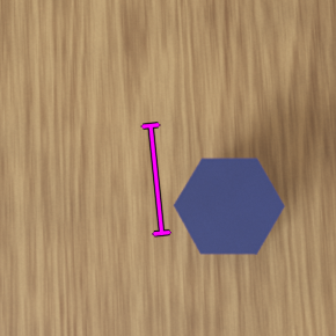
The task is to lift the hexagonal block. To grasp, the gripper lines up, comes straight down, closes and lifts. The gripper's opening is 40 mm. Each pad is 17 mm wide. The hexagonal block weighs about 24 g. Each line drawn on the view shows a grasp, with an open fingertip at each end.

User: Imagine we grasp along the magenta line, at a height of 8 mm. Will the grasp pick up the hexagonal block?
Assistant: No
